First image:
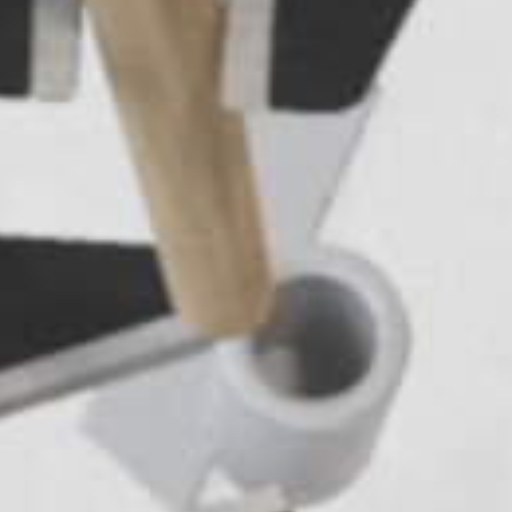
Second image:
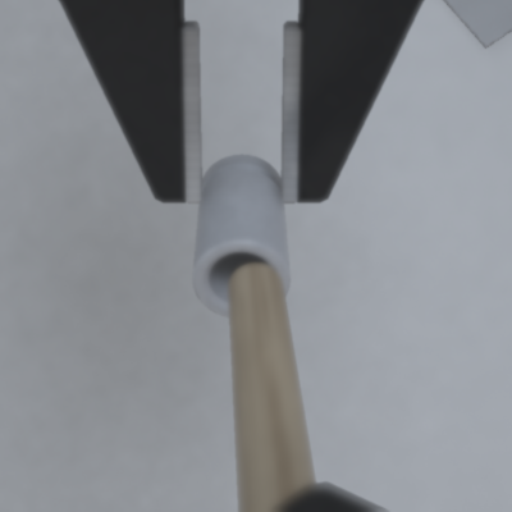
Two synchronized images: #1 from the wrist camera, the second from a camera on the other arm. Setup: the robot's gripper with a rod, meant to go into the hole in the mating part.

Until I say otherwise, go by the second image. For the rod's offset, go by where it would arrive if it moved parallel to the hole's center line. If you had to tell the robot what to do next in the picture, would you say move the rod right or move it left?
I'd say move it left.
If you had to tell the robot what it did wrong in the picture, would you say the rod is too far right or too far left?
I'd say it's too far right.
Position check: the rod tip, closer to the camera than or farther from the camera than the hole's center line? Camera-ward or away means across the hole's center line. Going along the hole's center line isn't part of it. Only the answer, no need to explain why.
Closer
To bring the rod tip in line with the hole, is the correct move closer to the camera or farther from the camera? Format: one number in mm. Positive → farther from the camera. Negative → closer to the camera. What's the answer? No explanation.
5.9
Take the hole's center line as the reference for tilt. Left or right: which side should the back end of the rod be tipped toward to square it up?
Left
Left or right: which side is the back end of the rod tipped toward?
Right
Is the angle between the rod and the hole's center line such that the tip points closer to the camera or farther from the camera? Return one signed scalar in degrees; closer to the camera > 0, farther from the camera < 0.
-6
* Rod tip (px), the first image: x=223, y=292
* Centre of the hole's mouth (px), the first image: x=314, y=332
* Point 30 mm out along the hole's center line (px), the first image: x=357, y=169
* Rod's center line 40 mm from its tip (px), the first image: x=159, y=24
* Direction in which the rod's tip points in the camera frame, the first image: [0.11, 0.41, 0.91]
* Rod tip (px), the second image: x=255, y=287
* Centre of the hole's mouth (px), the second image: x=241, y=282
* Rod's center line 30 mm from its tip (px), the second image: x=276, y=485
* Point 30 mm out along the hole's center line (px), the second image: x=240, y=477
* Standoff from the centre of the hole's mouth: 8.8 mm
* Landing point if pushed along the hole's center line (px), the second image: x=254, y=242
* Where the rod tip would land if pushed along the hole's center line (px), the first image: x=217, y=334
